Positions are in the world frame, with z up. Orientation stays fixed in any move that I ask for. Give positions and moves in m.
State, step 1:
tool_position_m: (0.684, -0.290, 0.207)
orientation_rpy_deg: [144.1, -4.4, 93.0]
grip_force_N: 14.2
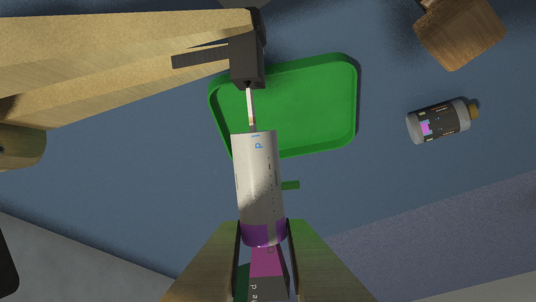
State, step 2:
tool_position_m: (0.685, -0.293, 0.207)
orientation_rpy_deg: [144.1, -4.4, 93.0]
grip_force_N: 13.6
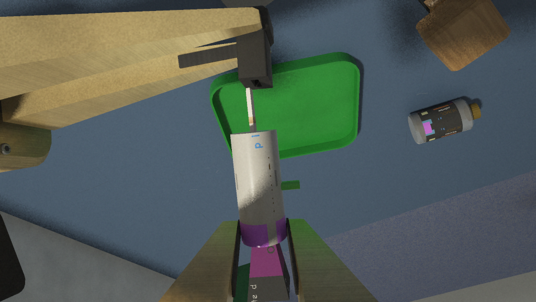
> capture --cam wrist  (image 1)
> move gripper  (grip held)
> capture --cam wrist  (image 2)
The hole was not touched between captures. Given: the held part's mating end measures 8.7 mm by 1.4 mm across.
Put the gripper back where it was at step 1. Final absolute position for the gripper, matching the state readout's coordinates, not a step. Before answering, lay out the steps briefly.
Now at (0.685, -0.293, 0.207)
Move by (-0.001, 0.003, 0.000)
x: 0.685 - 0.001 = 0.684
y: -0.293 + 0.003 = -0.290
z: 0.207 + 0.000 = 0.207
Answer: (0.684, -0.290, 0.207)
